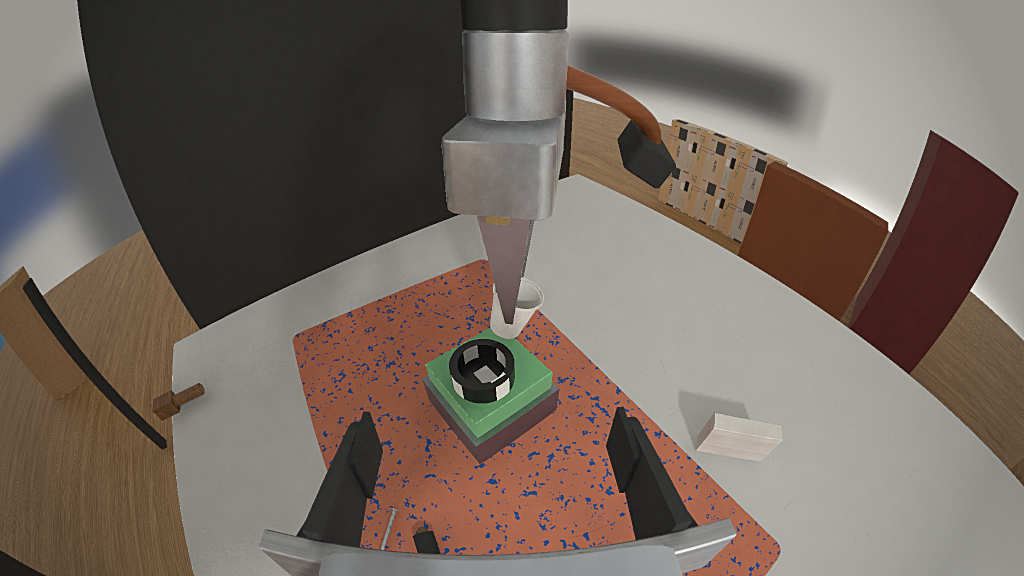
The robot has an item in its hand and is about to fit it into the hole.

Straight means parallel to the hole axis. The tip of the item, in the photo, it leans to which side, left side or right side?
left
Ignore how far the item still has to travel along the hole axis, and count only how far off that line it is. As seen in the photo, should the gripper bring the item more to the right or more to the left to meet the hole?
It should bring it more to the left.
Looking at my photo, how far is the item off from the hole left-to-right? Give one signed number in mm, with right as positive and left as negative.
+21.2 mm
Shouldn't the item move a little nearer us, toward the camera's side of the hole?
Yes
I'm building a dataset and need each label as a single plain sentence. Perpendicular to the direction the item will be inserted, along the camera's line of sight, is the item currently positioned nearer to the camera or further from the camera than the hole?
It is positioned further from the camera.
